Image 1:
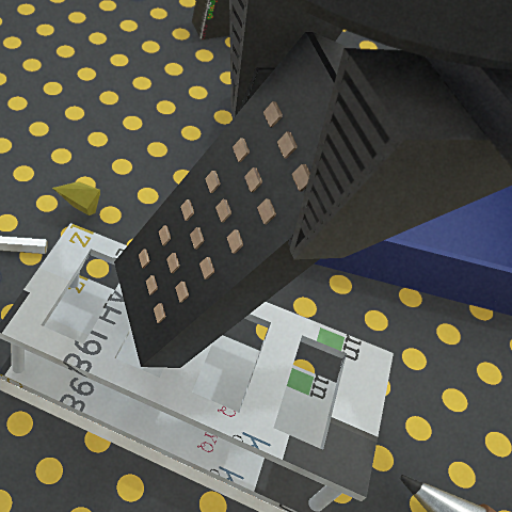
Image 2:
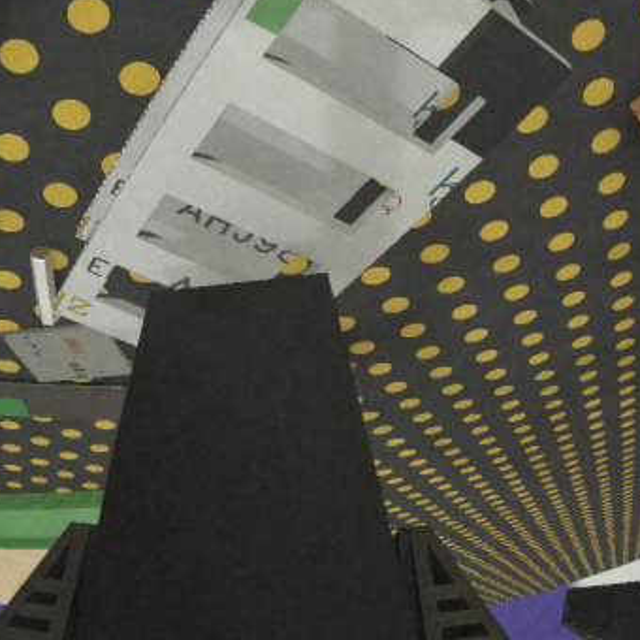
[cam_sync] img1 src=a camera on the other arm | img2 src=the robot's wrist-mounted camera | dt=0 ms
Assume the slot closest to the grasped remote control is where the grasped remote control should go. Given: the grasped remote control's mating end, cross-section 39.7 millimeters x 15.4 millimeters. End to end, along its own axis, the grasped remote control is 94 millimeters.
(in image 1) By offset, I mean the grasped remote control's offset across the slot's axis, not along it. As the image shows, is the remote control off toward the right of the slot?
No

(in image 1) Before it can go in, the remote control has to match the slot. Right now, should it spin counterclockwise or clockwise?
clockwise

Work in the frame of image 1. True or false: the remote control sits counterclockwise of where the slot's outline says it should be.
True.

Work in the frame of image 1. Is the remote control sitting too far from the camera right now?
No

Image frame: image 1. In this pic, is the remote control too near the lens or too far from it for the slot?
Too near

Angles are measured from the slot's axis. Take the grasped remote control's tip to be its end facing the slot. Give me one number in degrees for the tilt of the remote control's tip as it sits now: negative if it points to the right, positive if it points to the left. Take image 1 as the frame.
+21°

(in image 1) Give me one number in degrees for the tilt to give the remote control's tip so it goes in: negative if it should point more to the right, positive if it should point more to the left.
-21°

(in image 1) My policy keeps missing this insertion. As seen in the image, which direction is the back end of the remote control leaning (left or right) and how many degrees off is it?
Right, 21 degrees

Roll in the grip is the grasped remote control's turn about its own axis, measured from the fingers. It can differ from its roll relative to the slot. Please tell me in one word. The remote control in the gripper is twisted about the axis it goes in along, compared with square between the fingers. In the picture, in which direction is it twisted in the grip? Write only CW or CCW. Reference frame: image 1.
CCW

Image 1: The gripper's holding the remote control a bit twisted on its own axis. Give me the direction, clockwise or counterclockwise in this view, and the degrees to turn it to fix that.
Clockwise, 5°

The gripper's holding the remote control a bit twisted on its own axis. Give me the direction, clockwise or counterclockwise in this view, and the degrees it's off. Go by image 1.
Counterclockwise, 5°
